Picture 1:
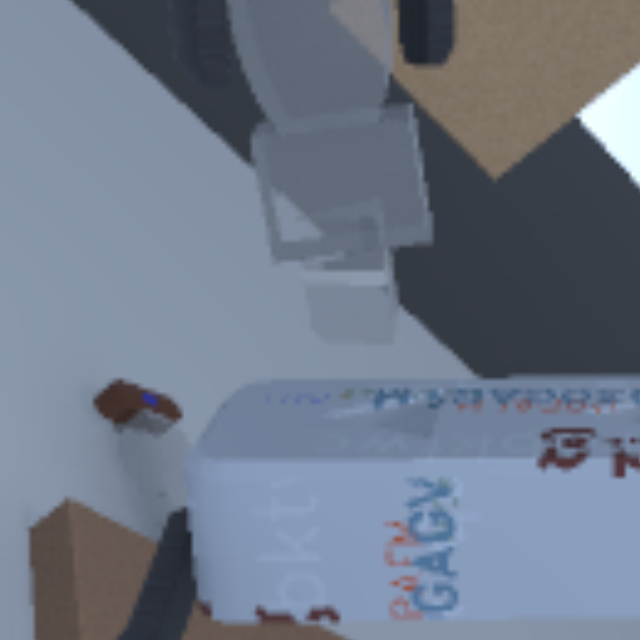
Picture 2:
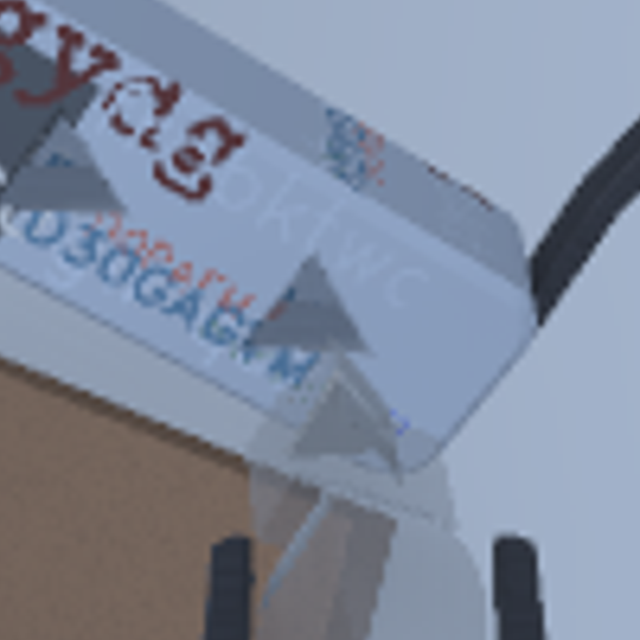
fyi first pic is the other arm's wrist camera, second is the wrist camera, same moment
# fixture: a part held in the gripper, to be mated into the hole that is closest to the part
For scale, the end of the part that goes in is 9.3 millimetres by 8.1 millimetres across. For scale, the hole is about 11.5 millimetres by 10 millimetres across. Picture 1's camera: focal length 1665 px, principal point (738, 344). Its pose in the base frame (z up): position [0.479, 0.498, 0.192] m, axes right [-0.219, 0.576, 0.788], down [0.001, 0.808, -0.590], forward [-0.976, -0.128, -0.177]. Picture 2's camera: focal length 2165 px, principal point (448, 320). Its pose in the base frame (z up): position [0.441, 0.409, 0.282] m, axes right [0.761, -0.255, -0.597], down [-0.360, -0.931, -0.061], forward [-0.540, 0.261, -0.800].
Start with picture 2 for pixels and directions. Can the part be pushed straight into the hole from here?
Not yet. Swing the part's back end 5° to the left and 3° toward the viewer, pivoting on its tip. Roll it 6° clockwise, as seen from its back end. Shift the part 2 mm to the left and 1 mm toward the viewer. Then slide it straight in.

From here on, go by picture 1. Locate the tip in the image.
(370, 334)

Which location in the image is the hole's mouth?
(398, 413)

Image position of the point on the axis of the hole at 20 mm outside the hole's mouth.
(386, 217)

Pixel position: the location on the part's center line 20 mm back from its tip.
(335, 131)

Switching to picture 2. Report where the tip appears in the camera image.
(333, 377)

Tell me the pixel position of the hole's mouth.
(308, 322)

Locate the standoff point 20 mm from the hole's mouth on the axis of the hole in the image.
(307, 447)

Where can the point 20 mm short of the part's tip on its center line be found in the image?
(355, 523)

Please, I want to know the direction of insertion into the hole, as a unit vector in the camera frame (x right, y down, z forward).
[-0.05, -0.51, 0.86]

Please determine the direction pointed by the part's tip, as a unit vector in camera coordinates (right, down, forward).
[-0.13, -0.56, 0.82]

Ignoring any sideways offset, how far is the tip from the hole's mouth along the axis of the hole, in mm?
8 mm

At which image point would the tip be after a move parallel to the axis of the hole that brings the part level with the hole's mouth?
(332, 327)

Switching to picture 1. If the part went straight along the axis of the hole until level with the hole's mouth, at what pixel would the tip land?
(376, 416)

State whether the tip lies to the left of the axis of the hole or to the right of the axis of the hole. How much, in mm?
2 mm left

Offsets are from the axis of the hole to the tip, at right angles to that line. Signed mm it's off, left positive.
2 mm
